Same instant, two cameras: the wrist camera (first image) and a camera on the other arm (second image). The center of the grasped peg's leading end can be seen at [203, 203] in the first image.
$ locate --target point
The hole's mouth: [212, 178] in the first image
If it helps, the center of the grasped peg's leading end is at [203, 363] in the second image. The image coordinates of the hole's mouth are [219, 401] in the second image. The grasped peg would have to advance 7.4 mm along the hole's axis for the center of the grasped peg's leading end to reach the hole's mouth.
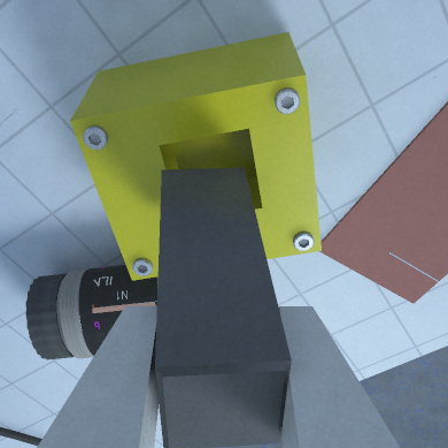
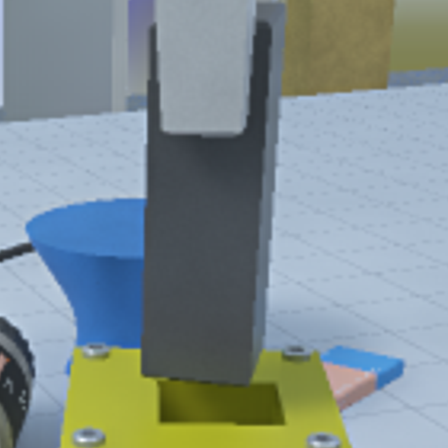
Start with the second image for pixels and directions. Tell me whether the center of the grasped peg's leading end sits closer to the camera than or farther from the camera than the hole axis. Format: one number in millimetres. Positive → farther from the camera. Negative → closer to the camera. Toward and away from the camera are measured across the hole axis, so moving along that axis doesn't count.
3.1

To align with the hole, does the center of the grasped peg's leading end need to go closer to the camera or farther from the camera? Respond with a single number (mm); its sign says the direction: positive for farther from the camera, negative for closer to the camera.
-3.1

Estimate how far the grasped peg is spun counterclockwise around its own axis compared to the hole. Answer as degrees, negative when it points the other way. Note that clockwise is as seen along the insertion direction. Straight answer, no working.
-11

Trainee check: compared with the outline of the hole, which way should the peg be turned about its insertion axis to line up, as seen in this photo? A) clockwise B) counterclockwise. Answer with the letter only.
B

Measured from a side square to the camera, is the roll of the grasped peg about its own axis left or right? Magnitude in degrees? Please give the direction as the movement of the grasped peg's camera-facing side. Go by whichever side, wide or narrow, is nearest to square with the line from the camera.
left, 8 degrees

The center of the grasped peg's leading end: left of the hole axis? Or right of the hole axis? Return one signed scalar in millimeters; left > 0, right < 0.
3.6

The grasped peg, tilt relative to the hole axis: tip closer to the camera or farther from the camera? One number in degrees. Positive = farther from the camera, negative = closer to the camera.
4

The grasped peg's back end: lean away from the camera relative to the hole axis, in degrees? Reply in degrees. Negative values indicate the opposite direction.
-4
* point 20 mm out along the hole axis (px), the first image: [212, 214]
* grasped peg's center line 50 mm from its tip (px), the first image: [215, 322]
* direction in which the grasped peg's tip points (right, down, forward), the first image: [-0.08, -0.62, 0.78]
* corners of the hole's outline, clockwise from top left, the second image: [157, 380], [275, 382], [286, 425], [158, 423]
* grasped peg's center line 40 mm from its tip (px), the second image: [211, 181]
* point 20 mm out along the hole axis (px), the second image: [223, 312]
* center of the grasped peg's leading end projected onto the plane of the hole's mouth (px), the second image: [202, 396]
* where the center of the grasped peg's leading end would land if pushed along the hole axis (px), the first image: [204, 190]

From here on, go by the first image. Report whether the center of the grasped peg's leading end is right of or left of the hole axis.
left

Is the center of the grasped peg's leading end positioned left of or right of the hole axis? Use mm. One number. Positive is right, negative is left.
-2.4

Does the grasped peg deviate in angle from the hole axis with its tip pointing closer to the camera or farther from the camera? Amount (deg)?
farther, 1 degree
